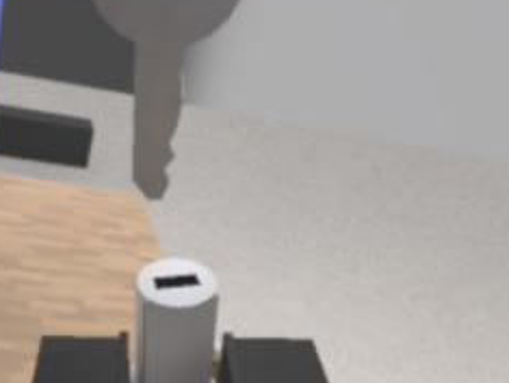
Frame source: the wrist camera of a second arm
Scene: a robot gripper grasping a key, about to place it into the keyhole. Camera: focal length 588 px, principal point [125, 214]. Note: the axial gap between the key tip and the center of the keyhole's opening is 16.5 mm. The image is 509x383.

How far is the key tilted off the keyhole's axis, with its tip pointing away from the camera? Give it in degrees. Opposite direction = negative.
-3
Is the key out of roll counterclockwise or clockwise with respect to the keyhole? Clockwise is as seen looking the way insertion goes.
clockwise
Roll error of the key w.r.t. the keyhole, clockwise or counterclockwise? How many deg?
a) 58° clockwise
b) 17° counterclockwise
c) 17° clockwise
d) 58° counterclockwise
c
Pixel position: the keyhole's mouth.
[176, 281]
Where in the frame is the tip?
[155, 196]
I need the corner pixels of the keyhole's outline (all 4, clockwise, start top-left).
[152, 277], [196, 273], [201, 285], [156, 290]
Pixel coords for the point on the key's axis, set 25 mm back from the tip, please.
[164, 17]
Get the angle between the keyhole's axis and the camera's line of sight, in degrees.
53°
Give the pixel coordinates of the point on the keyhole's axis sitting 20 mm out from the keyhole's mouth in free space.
[181, 170]
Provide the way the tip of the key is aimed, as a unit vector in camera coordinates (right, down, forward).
[-0.02, 0.89, 0.46]
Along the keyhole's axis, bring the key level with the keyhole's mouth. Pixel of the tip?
[153, 286]
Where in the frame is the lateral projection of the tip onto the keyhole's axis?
[180, 191]
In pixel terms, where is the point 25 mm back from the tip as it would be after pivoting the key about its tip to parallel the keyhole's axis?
[159, 19]
